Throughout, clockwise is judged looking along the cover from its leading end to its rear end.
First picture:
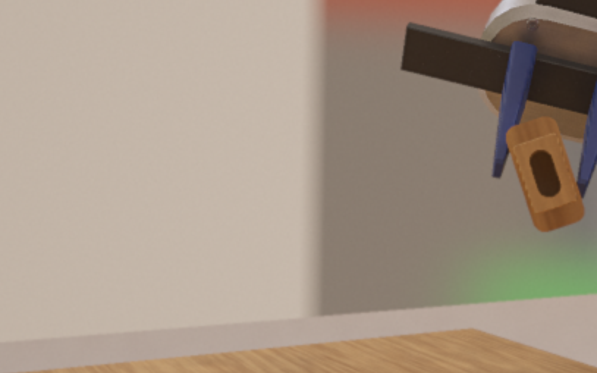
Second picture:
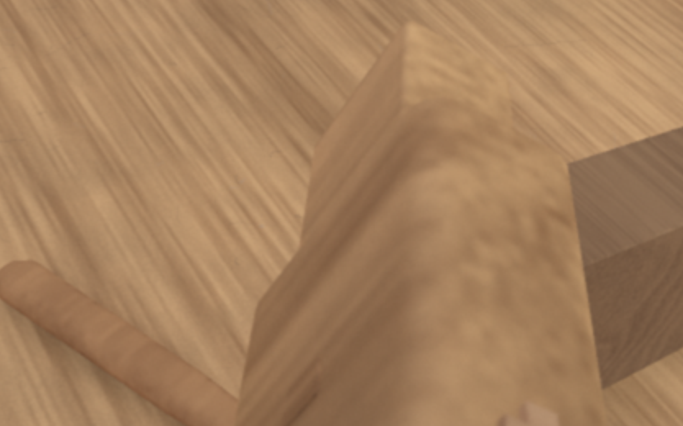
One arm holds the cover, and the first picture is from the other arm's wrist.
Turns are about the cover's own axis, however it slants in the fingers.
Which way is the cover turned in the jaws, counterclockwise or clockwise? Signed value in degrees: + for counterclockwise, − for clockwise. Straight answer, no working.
32
